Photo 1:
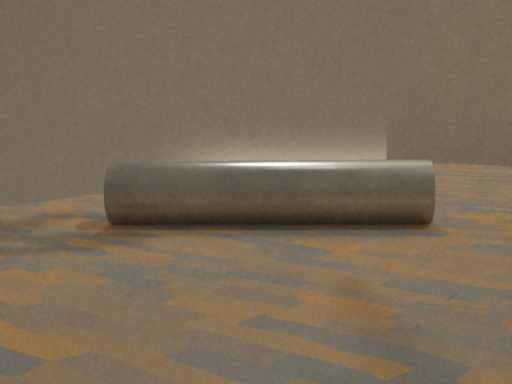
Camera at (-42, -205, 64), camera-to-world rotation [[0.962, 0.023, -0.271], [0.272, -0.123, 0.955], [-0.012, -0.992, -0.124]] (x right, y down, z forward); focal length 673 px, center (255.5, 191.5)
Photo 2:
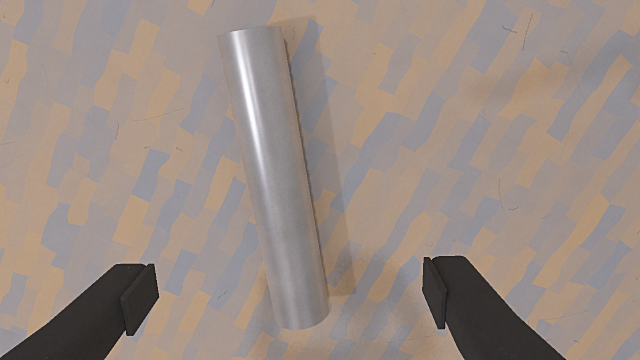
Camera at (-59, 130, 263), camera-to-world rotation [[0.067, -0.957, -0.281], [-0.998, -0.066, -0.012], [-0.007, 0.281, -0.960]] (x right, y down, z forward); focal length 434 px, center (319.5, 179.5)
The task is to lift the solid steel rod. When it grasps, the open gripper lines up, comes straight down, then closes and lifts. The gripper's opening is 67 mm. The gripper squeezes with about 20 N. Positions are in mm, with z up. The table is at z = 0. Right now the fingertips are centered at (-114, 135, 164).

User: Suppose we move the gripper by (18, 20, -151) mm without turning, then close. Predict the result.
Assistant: It swings in the fingers, since they grip too far from its center of mass.
